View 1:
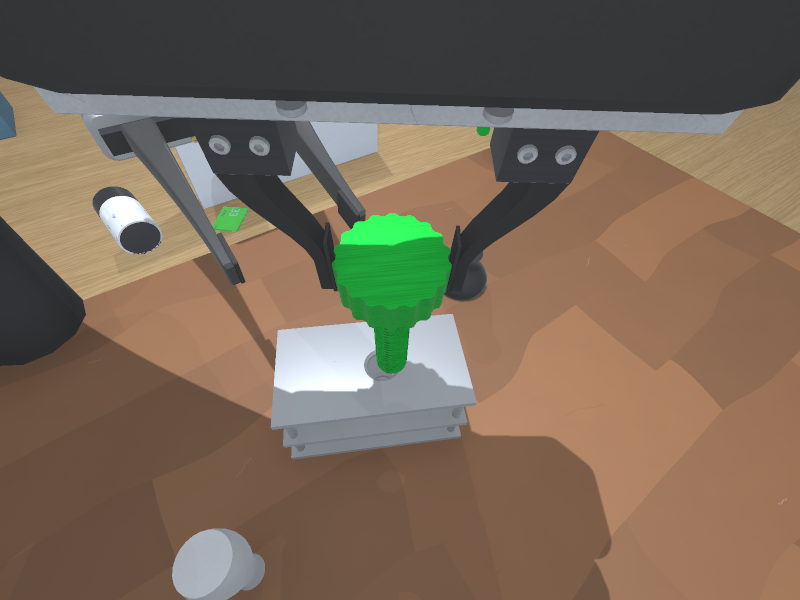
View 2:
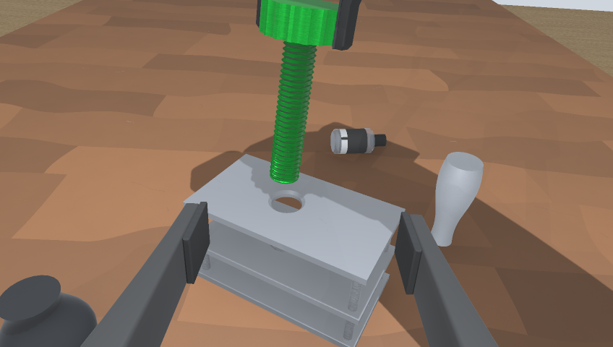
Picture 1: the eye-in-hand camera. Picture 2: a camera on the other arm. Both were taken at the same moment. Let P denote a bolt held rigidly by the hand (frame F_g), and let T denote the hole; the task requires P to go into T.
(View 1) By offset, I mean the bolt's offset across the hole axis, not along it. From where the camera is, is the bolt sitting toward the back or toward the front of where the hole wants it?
front
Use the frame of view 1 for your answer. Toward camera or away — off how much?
4 mm toward the camera.
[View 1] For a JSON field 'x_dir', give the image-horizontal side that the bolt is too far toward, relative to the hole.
right
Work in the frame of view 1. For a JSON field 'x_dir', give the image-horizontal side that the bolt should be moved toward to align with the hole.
left
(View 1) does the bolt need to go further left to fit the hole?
yes
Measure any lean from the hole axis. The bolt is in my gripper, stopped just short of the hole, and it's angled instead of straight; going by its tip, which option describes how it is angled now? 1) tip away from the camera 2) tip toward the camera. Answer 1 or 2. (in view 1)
1
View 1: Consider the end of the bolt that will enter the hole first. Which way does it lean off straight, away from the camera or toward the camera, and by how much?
Away from the camera, 7°
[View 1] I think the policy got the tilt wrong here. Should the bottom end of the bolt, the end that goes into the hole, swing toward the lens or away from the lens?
toward
